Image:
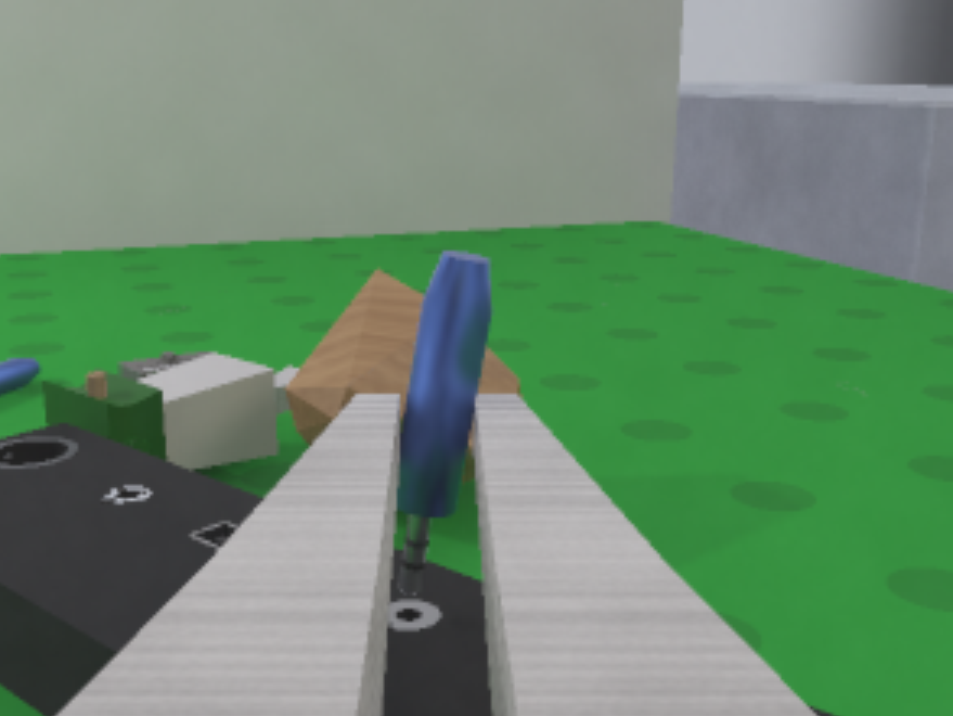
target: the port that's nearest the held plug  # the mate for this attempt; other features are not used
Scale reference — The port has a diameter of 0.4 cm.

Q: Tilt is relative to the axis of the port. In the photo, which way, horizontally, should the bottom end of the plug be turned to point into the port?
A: Right
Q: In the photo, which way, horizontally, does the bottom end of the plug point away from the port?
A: Left
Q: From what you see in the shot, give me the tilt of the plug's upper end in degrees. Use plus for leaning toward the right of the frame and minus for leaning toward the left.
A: 9°
